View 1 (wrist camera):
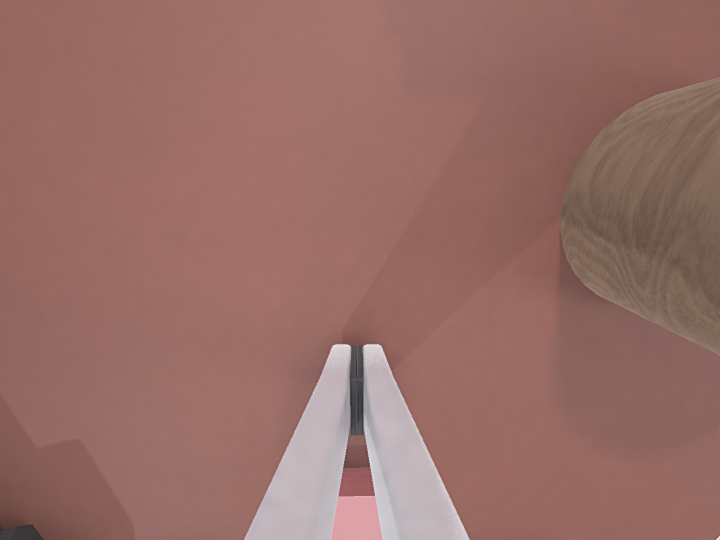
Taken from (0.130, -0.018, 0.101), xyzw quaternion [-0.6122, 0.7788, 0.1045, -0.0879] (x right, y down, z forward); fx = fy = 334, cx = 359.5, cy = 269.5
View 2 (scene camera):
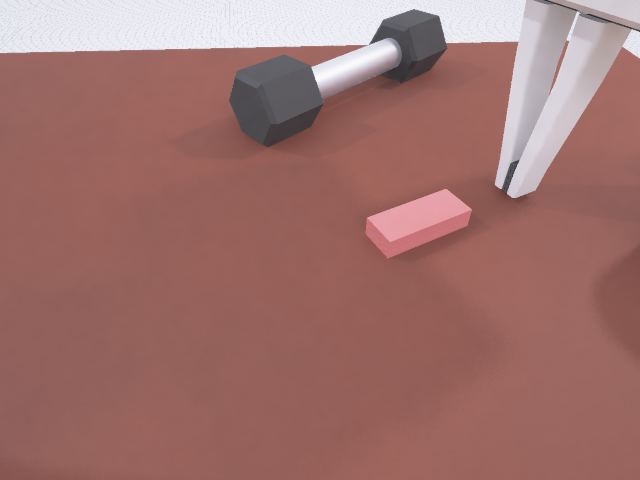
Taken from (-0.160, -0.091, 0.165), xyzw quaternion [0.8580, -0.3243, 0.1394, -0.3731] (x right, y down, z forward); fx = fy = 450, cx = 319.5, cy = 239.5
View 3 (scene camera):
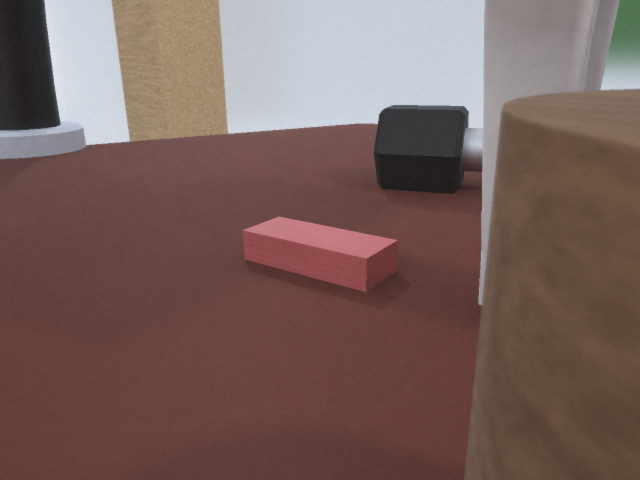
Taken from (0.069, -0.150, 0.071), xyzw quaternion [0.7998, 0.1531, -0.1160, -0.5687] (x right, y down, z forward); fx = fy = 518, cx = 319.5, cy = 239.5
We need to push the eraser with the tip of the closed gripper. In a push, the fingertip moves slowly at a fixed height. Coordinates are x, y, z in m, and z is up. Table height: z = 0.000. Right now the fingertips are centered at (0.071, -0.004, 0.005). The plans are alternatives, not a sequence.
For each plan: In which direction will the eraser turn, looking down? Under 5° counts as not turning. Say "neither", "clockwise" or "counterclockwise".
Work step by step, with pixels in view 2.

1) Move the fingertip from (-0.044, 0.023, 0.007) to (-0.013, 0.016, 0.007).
Center of mass: (418, 221)
Path: (344, 249) to (396, 229)
The line of the push goes through the center of mass.
That leaves almost no lever to turn it.
Answer: neither

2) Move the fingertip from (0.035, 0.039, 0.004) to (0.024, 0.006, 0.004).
Center of mass: (418, 221)
Path: (420, 178) to (453, 211)
Looking along the push, its line passes 0.024 m left of the center of mass.
Pushing on the left turns it clockwise.
Answer: clockwise
